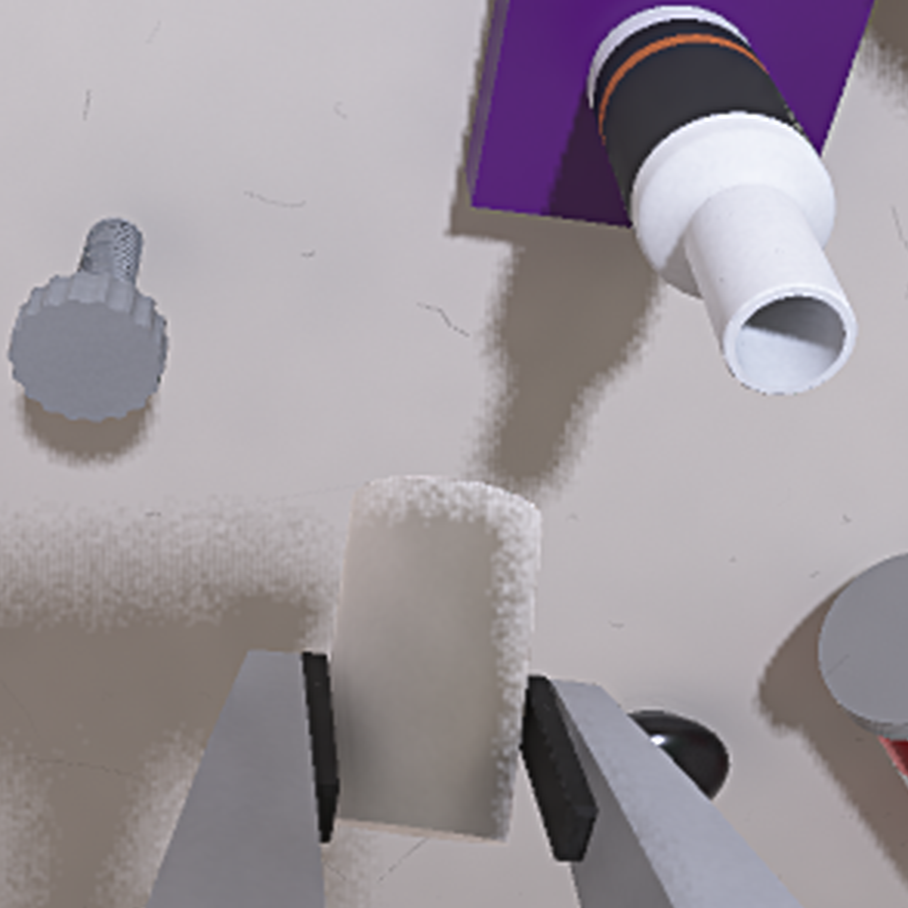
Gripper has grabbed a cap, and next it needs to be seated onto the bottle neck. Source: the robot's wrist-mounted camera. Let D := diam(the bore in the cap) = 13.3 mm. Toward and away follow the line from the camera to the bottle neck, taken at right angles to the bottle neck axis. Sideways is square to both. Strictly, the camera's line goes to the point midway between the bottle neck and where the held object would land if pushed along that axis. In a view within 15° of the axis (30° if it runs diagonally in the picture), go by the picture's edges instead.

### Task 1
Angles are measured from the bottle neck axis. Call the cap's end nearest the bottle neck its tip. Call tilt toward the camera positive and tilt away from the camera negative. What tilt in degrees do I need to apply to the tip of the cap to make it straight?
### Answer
-24.7°
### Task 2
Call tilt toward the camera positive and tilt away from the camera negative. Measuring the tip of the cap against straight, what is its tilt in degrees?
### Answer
+24.7°
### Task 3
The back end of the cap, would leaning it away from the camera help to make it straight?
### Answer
No
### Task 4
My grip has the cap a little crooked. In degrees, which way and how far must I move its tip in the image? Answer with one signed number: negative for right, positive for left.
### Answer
15.6°
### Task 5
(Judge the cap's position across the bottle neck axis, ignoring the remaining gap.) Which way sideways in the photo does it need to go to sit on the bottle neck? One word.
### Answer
right
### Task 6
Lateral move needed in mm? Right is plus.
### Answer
31.9 mm
